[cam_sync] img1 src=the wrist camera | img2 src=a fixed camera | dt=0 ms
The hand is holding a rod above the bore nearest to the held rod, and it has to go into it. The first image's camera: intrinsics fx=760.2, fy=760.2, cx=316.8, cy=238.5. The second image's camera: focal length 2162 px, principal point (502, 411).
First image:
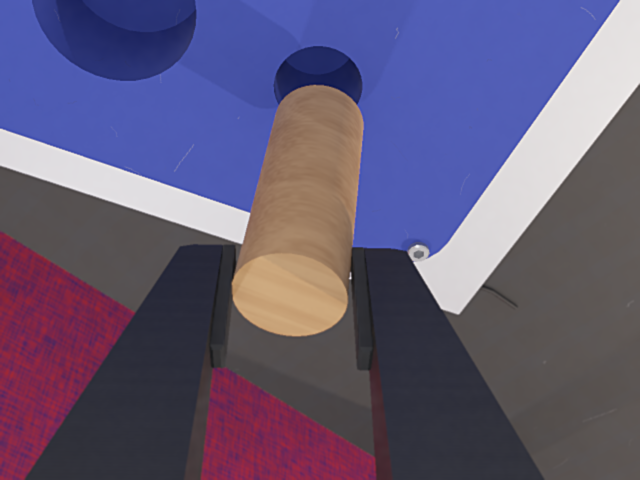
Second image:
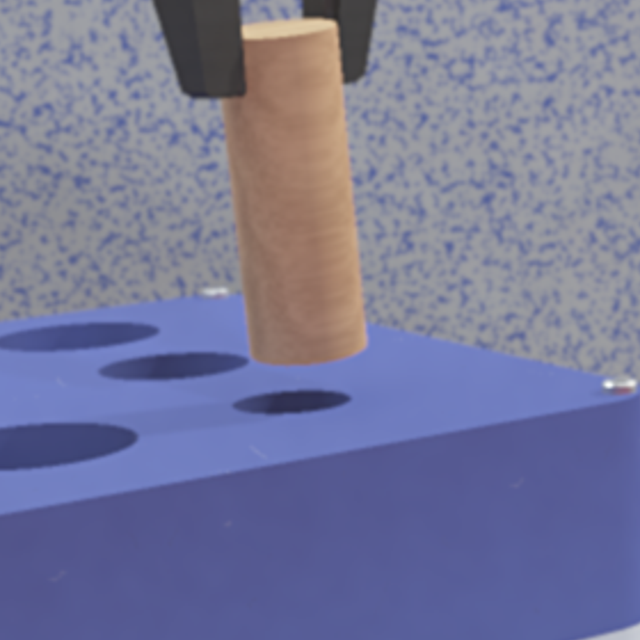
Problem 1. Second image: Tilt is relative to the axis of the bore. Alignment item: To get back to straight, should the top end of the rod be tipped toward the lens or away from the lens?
The top end should be tipped 6° away from the lens.
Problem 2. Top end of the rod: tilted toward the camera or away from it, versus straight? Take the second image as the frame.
Toward
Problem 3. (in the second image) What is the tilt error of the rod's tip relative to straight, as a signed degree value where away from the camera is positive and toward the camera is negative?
+6°
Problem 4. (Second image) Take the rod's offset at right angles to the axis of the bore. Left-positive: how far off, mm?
-2.9 mm
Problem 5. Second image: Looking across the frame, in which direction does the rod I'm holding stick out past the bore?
To the right.
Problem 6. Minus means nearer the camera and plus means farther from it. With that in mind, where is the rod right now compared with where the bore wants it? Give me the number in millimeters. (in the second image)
-2.2 mm
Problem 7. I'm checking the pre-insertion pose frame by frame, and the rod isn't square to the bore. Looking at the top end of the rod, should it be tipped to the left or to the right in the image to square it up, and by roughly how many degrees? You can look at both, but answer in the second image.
To the right, about 2°
